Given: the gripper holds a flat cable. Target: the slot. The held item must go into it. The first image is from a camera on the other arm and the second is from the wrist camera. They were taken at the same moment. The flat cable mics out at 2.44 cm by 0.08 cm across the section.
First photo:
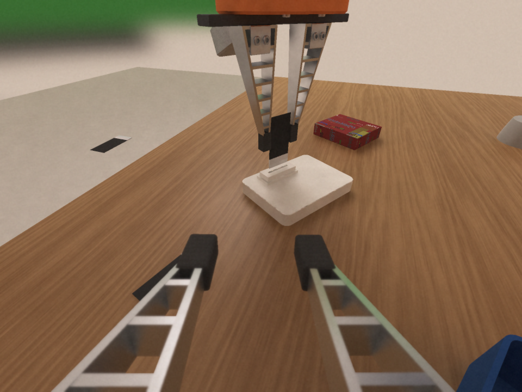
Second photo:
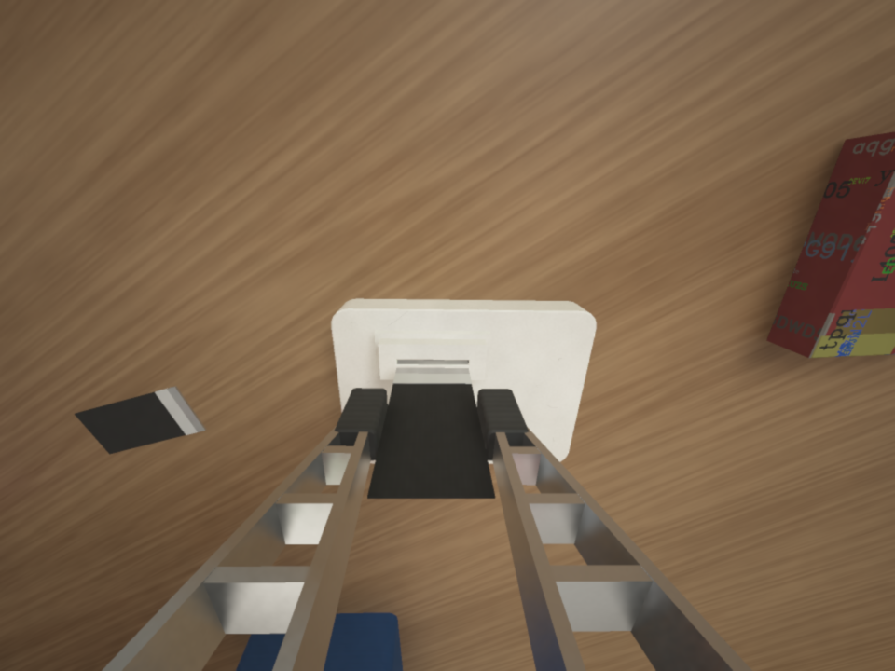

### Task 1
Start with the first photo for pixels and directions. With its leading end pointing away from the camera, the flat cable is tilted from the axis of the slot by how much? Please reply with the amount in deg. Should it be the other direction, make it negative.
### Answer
0

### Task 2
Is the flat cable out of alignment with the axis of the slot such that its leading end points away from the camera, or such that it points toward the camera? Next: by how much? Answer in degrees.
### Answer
0°

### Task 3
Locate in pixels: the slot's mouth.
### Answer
[278, 168]

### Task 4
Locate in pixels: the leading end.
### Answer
[278, 164]

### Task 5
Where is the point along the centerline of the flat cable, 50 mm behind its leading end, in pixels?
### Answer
[280, 116]

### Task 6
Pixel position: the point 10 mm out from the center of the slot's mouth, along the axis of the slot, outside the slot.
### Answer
[278, 160]

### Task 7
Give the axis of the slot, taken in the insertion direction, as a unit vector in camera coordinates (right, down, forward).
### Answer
[0.00, 0.80, 0.60]

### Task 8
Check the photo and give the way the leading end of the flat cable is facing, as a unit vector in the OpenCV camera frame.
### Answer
[0.00, 0.80, 0.60]

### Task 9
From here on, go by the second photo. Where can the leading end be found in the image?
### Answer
[432, 368]

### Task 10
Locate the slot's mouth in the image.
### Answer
[432, 362]

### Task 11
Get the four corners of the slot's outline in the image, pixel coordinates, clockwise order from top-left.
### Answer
[396, 359], [468, 360], [468, 365], [396, 364]

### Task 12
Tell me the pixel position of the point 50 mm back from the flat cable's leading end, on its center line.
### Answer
[431, 490]

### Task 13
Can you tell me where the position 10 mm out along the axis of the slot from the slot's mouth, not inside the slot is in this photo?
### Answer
[432, 376]

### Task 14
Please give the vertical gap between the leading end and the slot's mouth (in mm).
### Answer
4.6 mm

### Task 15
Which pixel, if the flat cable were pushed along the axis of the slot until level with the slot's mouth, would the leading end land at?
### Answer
[432, 362]

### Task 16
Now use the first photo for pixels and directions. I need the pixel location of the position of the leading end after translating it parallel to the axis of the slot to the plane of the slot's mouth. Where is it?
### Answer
[278, 168]
